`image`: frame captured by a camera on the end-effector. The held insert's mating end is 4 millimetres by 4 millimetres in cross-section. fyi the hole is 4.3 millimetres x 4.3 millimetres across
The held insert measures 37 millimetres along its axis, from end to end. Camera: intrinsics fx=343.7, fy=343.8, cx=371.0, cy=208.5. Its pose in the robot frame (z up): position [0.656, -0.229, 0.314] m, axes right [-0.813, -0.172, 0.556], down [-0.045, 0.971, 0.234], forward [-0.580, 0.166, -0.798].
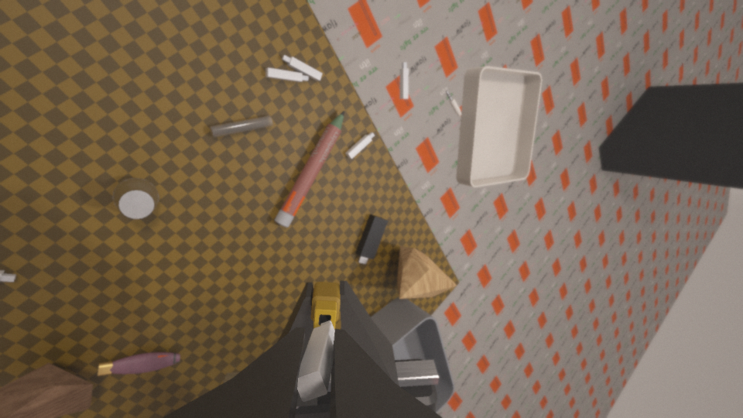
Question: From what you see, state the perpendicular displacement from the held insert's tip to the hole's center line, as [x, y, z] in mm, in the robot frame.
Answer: [1.0, 0.1, -0.5]

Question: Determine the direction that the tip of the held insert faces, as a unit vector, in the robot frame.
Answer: [-0.57, 0.08, -0.82]

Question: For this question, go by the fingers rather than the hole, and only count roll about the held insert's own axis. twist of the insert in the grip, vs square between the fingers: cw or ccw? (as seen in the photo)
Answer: ccw

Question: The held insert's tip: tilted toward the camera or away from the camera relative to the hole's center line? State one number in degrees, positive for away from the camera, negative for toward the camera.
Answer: 6

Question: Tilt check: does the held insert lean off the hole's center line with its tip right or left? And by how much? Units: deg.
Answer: 6° right

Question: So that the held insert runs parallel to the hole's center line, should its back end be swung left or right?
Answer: right

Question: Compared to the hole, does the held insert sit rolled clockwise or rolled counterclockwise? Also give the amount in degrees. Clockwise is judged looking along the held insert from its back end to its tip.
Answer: 26° counterclockwise

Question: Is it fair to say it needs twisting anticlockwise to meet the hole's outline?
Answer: No
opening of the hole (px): [324, 320]
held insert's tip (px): [327, 326]
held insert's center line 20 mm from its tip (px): [319, 353]
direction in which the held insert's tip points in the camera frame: [-0.01, -0.08, 1.00]
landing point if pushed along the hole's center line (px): [327, 320]
